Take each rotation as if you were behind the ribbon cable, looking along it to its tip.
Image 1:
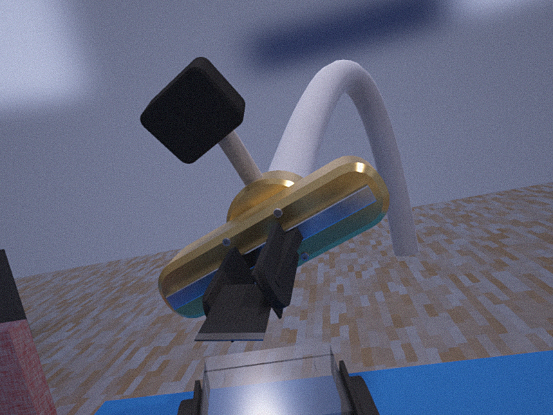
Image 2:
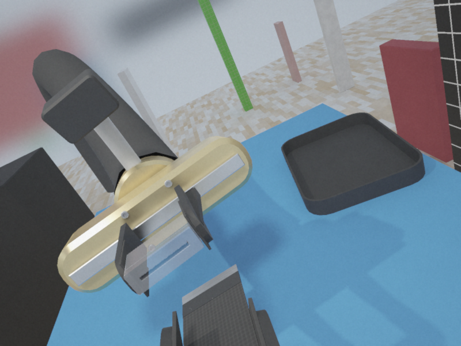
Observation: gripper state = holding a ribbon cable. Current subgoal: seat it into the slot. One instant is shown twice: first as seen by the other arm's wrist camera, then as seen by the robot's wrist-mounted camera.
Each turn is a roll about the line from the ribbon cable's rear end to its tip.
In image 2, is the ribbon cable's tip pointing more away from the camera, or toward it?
Away

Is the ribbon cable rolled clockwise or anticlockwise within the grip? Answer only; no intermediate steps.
Anticlockwise

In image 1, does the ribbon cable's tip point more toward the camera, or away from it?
Toward
